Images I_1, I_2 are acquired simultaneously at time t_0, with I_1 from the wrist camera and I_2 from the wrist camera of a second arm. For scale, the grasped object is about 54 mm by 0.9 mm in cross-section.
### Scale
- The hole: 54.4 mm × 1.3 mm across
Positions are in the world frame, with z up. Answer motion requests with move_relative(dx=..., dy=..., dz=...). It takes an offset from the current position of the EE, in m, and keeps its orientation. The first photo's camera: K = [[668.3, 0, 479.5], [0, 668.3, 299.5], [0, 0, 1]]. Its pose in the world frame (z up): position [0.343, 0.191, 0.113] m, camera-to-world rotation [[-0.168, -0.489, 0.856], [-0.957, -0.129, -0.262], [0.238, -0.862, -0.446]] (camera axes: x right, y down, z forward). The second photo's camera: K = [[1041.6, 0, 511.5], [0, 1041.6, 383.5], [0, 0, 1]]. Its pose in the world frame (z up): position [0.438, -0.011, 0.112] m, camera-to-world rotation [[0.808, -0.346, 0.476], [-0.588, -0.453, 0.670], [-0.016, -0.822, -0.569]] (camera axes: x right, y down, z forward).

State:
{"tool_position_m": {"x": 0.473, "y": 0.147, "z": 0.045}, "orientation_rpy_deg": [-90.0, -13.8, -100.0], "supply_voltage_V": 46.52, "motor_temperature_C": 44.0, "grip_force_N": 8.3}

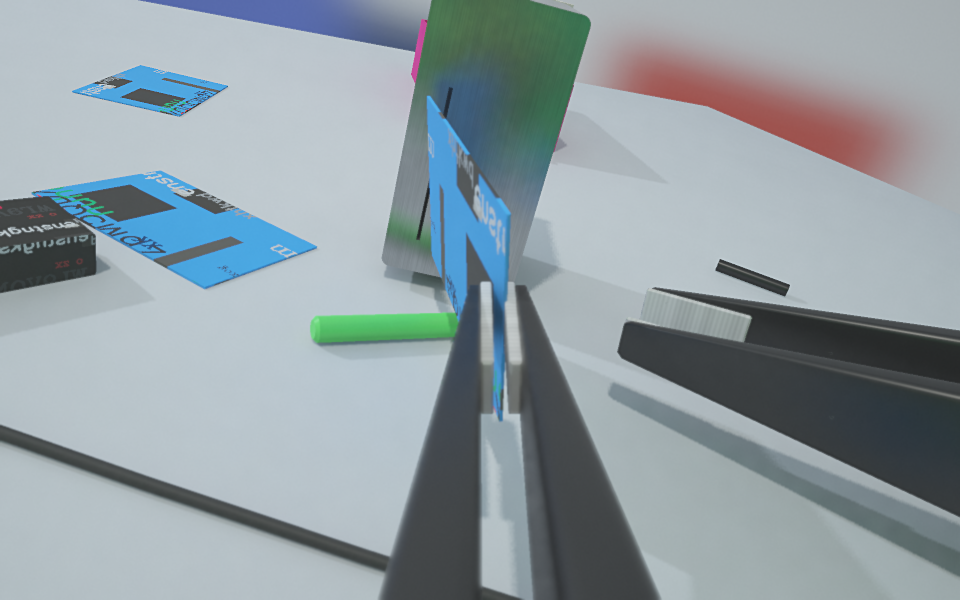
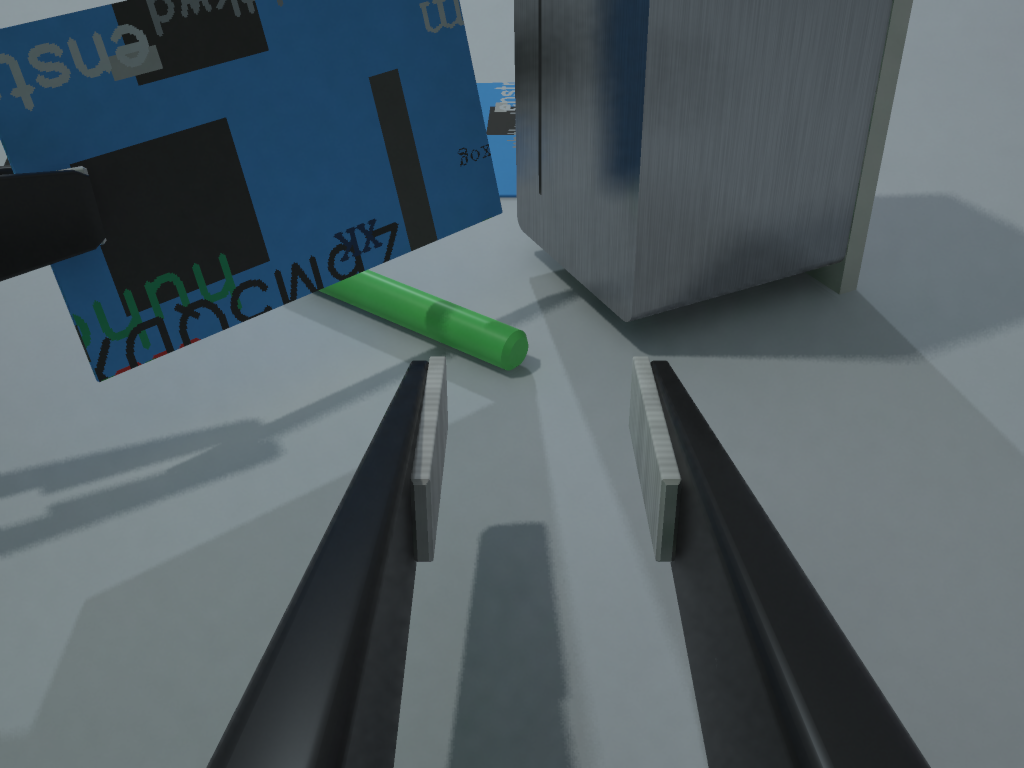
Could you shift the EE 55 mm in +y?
move_relative(dx=0.000, dy=0.055, dz=0.000)

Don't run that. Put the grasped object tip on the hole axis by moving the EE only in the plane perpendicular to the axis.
move_relative(dx=0.000, dy=0.000, dz=0.000)
